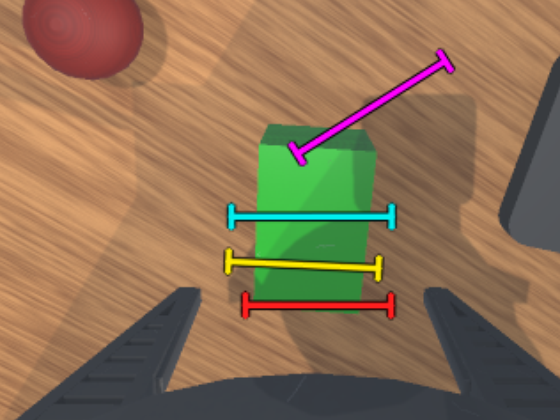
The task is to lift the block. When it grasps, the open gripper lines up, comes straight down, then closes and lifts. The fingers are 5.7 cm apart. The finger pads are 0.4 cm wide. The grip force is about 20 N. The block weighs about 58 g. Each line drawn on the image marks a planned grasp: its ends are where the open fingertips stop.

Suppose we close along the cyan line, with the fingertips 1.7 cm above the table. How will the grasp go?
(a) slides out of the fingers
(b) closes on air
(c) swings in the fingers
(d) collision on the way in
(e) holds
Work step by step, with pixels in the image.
Open fingertips: (231, 216) and (391, 216)
Way in: clear.
The fingers overlap it by 1.4 cm from their tips.
Width at the pads: 3.6 cm
Once gripped, the pads press on it head-on.
Weight: about 58 g
Center of mass: (311, 214), 0.1 cm horizontally from the middle of where it's gripped
The pads can hold that.
Answer: e
